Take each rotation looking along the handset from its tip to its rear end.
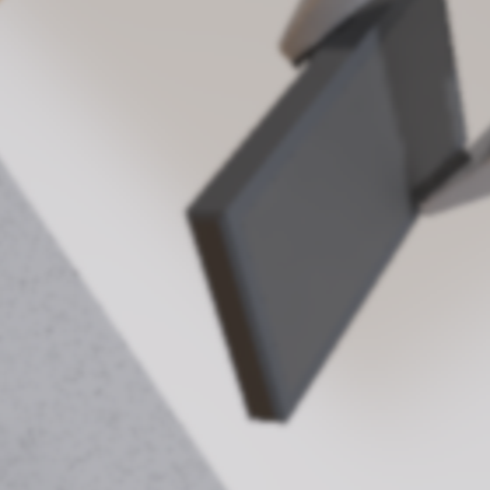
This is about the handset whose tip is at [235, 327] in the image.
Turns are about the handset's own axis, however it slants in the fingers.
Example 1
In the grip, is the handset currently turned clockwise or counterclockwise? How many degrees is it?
clockwise, 25°
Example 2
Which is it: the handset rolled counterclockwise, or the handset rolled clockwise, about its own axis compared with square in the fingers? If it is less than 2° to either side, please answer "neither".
clockwise
